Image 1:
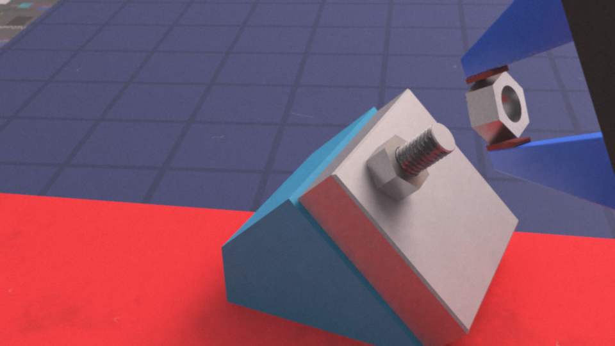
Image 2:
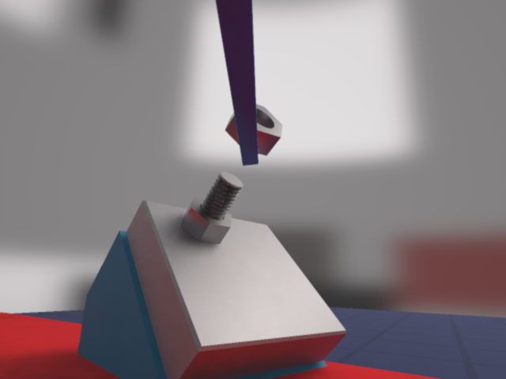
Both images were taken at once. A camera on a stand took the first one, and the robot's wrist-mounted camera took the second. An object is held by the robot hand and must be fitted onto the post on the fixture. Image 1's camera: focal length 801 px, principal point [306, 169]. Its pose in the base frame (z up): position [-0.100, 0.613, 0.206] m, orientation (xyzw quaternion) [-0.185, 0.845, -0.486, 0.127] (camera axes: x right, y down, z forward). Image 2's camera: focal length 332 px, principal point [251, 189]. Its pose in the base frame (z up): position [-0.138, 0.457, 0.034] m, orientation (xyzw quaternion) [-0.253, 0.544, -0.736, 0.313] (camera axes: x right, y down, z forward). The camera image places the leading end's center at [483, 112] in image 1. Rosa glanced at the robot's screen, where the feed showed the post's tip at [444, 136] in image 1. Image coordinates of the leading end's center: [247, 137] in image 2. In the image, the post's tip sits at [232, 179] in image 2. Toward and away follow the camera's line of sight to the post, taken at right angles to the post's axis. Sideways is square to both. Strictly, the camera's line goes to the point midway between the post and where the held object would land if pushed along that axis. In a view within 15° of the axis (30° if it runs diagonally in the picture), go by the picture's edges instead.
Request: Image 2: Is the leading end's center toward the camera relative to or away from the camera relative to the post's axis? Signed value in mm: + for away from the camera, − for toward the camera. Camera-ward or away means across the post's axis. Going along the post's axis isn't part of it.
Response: -2

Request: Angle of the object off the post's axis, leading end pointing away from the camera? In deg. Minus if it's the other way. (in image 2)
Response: 15

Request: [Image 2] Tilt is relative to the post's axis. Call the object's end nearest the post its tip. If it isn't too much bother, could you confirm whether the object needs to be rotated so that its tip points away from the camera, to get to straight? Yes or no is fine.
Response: No

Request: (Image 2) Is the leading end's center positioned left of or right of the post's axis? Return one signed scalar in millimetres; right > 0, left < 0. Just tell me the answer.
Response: -3

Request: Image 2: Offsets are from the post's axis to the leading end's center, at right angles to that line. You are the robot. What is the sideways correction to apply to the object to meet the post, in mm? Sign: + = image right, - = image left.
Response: +3 mm

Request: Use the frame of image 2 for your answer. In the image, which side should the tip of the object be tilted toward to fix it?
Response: Right

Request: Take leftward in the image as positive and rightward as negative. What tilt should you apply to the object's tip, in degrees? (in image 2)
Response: -4°
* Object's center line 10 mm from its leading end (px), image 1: [511, 104]
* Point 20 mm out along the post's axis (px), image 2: [256, 139]
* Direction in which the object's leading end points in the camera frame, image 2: [-0.52, 0.65, 0.55]
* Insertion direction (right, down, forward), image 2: [-0.51, 0.80, 0.32]
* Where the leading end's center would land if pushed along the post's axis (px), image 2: [224, 176]
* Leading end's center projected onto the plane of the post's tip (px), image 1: [440, 141]

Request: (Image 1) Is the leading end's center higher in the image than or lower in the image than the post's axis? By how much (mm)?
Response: 0 mm

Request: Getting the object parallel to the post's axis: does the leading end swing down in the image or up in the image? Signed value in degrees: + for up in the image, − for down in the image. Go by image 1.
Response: -16
